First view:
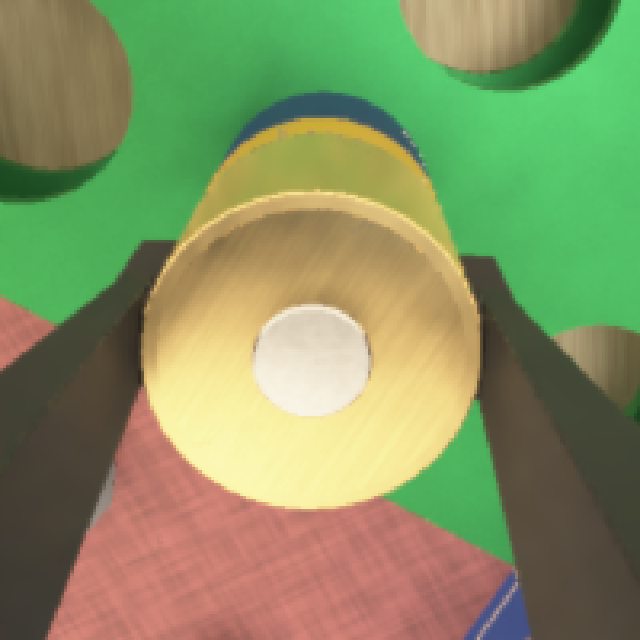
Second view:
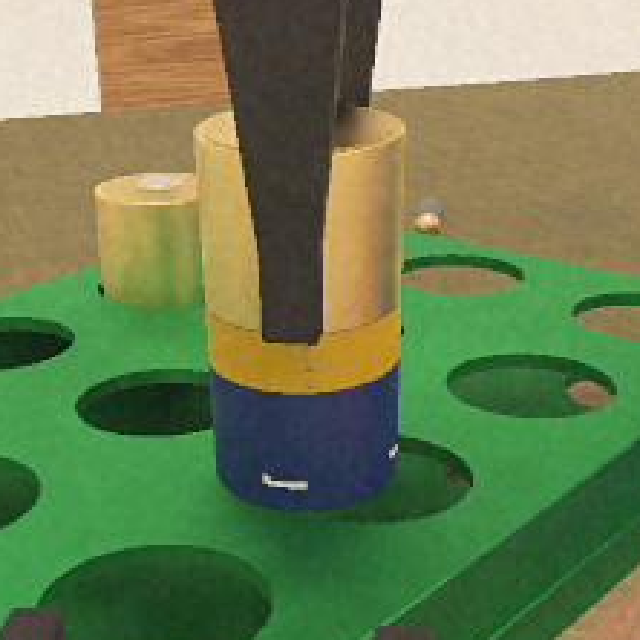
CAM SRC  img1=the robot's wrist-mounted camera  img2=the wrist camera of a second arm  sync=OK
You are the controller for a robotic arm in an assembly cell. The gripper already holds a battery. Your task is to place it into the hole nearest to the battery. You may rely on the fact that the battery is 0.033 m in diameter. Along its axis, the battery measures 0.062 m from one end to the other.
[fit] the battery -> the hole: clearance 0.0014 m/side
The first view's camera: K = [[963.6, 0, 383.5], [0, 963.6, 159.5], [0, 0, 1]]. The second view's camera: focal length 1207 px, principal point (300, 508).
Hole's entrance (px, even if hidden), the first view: (322, 267)
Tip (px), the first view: (324, 194)
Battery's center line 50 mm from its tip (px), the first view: (315, 314)
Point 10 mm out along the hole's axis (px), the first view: (324, 289)
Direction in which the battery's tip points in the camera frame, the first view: [-0.04, -0.22, 0.97]
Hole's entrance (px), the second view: (374, 475)
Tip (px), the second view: (306, 466)
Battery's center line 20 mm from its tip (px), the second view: (304, 366)
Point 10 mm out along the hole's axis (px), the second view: (375, 425)
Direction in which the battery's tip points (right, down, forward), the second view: [0.02, 0.85, 0.52]
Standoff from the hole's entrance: 1.0 mm
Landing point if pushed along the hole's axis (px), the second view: (306, 471)
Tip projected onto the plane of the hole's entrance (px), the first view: (324, 193)

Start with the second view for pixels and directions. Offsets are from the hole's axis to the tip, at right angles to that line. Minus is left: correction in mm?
12.3 mm

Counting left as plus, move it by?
-12.3 mm

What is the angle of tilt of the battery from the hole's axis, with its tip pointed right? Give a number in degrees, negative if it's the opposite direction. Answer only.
0

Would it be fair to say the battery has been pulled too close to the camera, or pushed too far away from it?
pushed

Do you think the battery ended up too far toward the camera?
No

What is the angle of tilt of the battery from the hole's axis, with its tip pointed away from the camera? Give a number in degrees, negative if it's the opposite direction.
3

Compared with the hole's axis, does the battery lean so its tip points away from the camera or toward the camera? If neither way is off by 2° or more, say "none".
Away
